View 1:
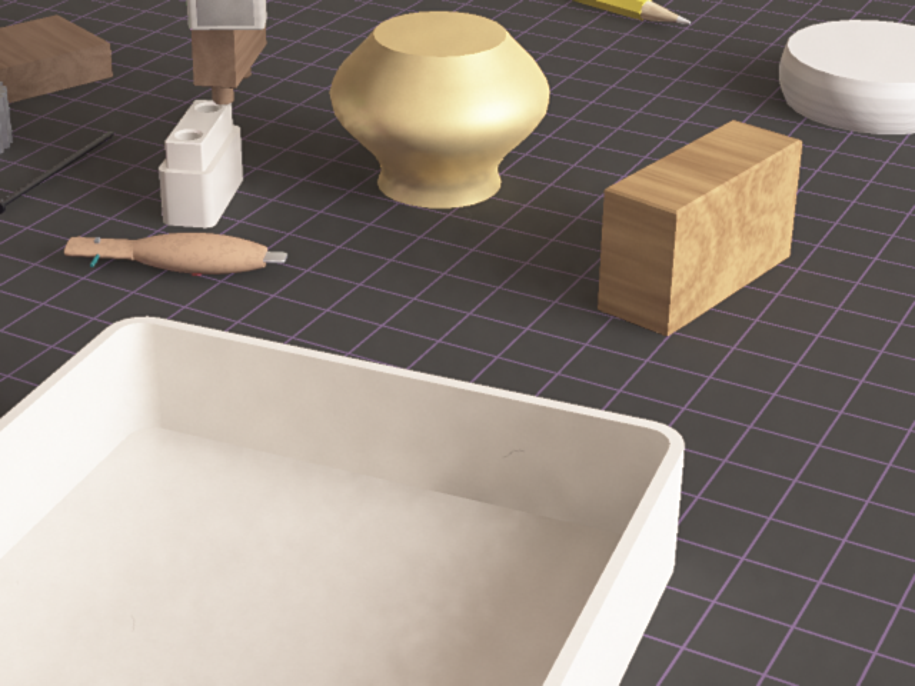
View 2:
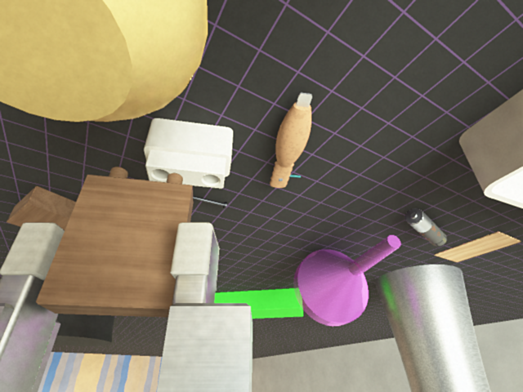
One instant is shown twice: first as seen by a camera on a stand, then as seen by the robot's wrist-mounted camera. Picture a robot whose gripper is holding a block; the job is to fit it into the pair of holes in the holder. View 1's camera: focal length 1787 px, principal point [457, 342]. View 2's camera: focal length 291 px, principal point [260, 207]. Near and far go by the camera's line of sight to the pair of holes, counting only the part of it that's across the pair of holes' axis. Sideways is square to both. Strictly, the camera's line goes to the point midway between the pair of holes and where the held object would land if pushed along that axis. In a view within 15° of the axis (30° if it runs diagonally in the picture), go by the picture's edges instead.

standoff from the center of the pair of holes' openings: 4 mm
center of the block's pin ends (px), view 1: [232, 89]
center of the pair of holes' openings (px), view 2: [186, 177]
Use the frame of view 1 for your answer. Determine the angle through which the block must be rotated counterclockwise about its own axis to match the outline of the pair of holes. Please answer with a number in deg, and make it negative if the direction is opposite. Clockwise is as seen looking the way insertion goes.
-0.1
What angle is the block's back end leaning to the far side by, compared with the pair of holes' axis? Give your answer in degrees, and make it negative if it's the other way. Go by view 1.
-0.2
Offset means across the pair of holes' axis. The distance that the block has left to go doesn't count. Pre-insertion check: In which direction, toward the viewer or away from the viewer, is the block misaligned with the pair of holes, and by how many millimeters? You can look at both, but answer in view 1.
Away from the viewer, 10 mm
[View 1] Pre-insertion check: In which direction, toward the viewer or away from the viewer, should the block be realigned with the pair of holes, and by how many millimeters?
Toward the viewer, 10 mm
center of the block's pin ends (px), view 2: [148, 173]
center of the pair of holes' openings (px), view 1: [198, 120]
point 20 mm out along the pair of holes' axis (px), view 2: [178, 223]
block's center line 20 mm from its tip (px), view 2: [135, 222]
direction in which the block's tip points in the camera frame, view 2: [0.00, -0.84, 0.54]
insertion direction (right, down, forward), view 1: [-0.01, 0.87, 0.49]
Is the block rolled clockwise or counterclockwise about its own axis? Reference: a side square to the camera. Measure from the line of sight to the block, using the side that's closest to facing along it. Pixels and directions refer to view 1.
clockwise
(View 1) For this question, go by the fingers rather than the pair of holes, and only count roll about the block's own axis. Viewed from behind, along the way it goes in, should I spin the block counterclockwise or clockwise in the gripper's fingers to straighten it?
counterclockwise
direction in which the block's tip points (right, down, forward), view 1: [-0.02, 0.87, 0.49]
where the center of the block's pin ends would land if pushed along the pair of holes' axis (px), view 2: [150, 164]
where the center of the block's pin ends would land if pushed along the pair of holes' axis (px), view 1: [233, 104]
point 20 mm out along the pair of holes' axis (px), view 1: [193, 47]
